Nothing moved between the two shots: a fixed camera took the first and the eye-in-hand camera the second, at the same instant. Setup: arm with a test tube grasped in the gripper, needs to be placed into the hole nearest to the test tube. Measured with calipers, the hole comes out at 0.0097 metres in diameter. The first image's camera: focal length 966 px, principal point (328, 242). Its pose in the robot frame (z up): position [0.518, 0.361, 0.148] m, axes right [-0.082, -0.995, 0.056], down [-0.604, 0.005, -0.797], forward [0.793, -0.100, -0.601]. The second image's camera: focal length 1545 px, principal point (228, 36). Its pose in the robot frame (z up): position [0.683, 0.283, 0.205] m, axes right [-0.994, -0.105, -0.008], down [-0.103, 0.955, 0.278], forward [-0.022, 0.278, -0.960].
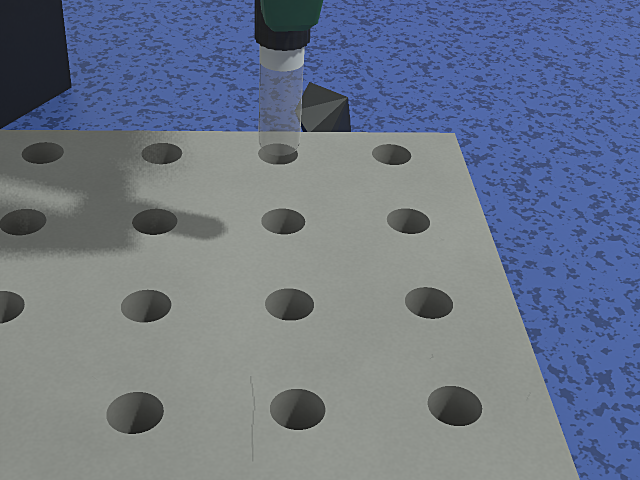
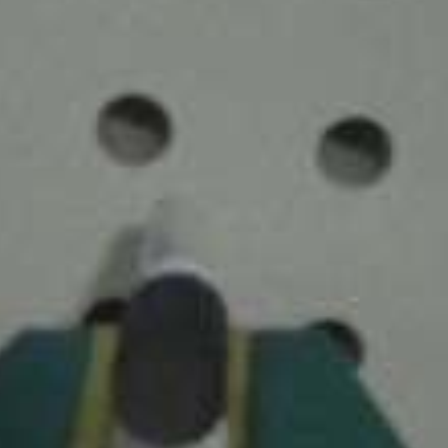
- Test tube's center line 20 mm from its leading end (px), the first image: (281, 53)
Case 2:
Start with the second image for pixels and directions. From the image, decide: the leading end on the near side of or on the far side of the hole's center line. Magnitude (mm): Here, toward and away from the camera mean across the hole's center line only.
Far side, 2 mm
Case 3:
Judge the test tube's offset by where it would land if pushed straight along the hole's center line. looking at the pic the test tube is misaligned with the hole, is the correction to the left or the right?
to the left
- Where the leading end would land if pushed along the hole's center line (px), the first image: (276, 241)
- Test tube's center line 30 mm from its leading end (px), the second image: (172, 354)
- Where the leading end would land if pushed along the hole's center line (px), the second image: (190, 150)
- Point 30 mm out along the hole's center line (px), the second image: (115, 225)
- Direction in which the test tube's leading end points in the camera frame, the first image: [-0.06, 0.80, 0.60]
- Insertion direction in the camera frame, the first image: [-0.06, 0.80, 0.60]
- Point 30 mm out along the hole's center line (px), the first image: (287, 99)
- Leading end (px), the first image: (279, 145)
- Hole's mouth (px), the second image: (133, 130)
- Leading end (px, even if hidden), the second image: (184, 225)
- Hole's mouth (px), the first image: (283, 221)
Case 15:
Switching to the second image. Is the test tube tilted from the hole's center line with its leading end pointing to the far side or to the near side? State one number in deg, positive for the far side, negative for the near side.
0
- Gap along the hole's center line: 24 mm
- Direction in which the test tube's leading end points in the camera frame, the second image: [0.01, -0.28, 0.96]
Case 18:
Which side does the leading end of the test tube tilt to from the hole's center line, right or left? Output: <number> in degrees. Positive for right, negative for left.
0
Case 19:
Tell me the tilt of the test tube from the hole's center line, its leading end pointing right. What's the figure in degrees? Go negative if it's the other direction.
0
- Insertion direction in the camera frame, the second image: [0.01, -0.28, 0.96]
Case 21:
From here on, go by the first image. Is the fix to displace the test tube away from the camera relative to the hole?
Yes
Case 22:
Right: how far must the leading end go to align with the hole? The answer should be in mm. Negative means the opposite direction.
1
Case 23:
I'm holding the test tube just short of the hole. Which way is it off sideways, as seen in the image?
Left.
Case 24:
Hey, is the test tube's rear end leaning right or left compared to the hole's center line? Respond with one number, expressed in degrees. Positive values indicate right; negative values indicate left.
0
